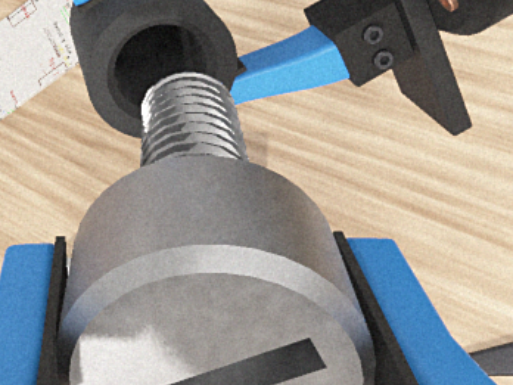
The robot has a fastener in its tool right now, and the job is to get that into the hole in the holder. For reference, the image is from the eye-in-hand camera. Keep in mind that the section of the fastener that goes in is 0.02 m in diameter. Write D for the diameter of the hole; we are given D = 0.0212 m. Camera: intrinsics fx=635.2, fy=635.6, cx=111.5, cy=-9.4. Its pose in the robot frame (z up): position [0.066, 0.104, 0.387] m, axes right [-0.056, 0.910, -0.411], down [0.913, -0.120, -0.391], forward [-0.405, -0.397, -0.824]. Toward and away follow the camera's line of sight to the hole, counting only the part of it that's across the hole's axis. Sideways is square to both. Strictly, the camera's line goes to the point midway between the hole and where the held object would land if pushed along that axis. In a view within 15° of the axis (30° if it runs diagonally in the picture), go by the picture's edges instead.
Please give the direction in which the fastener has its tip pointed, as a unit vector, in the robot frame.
[-0.70, -0.27, -0.67]

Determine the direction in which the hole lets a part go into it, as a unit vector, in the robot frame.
[-0.67, -0.49, -0.56]
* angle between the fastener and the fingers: 4 degrees
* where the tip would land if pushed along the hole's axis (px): (176, 88)
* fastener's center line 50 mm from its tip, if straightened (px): (295, 301)
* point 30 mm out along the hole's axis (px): (206, 149)

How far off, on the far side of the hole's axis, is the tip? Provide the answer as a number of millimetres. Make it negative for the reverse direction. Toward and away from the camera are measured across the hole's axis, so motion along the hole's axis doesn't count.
5.3

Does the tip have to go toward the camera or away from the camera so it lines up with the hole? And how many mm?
toward, 5.3 mm

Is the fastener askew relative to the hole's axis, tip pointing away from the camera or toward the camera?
away
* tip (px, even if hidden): (189, 111)
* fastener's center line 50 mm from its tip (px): (206, 304)

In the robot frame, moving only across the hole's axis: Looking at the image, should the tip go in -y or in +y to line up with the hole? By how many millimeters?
-y, 1.5 mm
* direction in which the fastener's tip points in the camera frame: [0.07, -0.34, 0.94]

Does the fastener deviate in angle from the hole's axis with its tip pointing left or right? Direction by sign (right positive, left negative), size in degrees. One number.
12

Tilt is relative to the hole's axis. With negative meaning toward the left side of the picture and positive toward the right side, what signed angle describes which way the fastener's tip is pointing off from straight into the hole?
+12°
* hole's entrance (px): (163, 72)
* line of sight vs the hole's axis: 31 degrees
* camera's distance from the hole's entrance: 14.1 cm
